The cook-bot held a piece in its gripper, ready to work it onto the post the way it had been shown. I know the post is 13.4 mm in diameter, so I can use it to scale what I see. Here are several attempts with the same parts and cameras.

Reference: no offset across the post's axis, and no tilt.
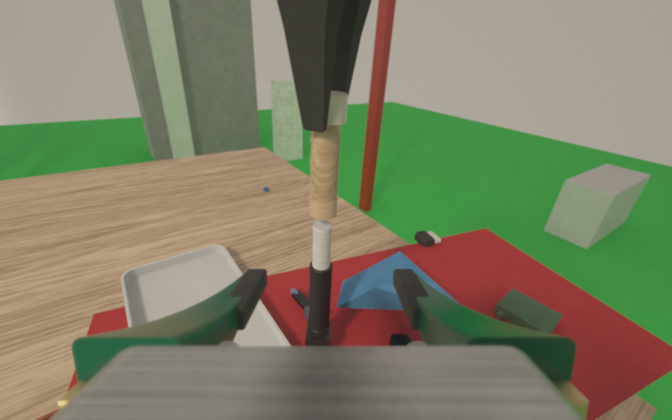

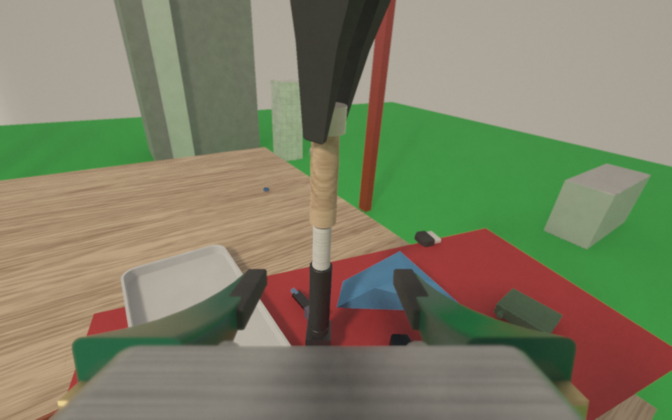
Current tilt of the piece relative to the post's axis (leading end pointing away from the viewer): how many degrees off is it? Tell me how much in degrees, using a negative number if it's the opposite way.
0
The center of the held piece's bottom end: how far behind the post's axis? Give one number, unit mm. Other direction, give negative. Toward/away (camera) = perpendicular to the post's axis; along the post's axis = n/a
0.0
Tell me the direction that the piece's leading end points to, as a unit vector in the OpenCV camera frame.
[-0.05, 0.88, 0.47]

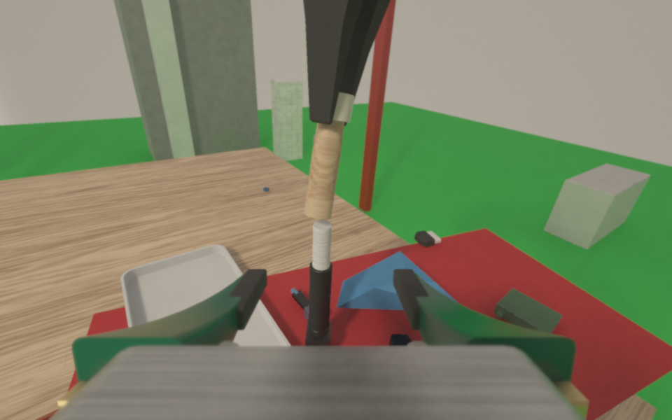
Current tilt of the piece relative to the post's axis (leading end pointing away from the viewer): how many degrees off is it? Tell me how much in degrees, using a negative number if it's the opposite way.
-12
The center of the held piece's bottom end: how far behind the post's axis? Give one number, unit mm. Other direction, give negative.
-3.1
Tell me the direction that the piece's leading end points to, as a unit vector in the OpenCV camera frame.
[-0.15, 0.95, 0.27]

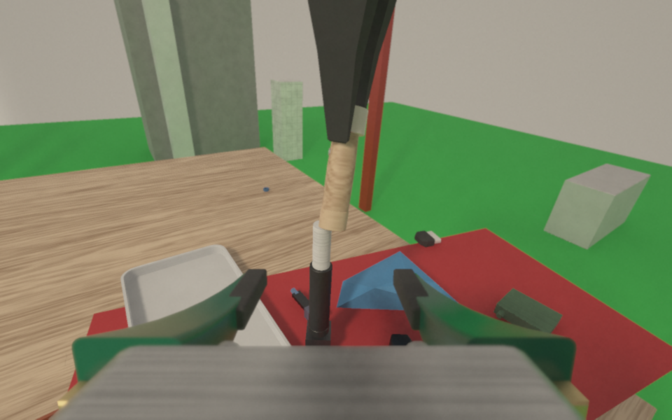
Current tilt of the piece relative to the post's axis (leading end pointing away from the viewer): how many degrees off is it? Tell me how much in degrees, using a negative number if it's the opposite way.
-20
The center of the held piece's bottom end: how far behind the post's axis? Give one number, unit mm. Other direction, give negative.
-9.7
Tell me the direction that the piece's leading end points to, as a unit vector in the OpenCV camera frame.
[-0.14, 0.98, 0.13]

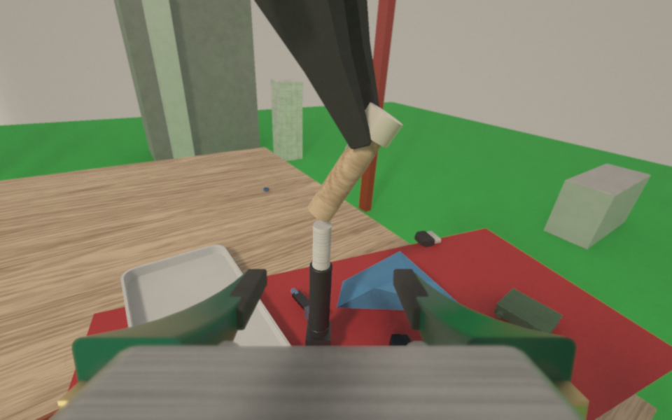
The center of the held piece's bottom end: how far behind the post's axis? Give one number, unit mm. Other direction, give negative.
1.1
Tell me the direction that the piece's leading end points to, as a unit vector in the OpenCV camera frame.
[-0.53, 0.75, 0.39]

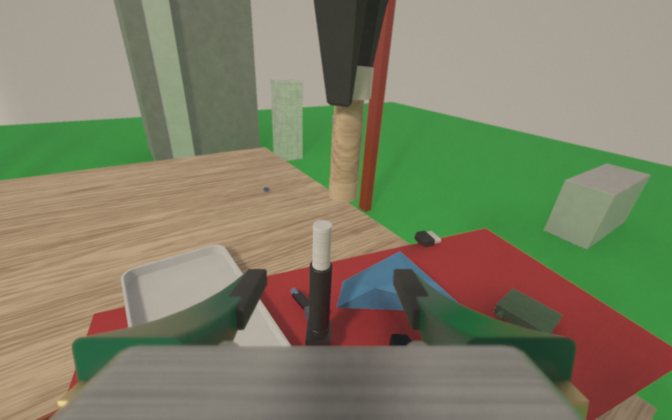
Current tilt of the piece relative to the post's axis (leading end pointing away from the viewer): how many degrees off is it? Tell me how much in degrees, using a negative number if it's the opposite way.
0
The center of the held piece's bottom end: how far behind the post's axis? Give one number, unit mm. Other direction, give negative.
-0.9
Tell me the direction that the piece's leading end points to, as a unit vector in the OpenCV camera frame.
[-0.05, 0.88, 0.47]

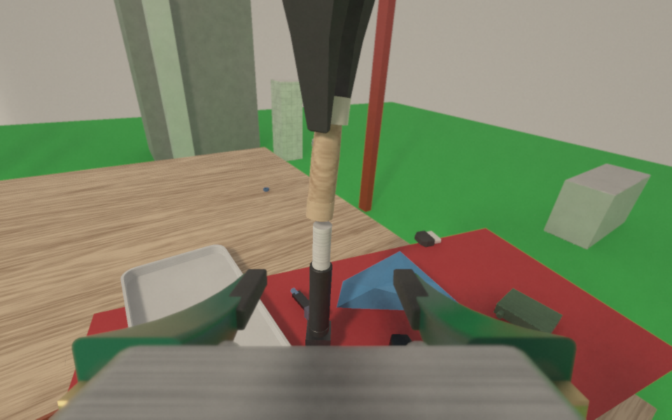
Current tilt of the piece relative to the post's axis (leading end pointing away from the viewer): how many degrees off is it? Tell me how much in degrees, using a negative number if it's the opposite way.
-9
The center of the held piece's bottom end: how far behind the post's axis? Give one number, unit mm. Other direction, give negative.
-1.0
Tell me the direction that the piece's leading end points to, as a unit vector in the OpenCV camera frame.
[-0.11, 0.94, 0.32]

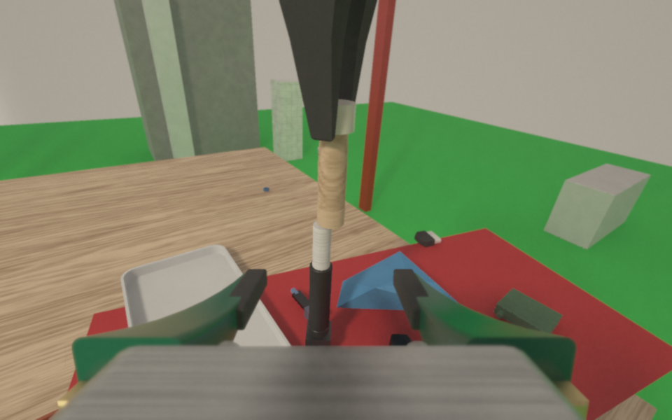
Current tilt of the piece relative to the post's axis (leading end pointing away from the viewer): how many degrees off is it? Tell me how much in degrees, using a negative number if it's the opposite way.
0
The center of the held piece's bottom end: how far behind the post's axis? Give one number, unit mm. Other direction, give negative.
-4.3
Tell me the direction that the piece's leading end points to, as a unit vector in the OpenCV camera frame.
[-0.04, 0.89, 0.46]
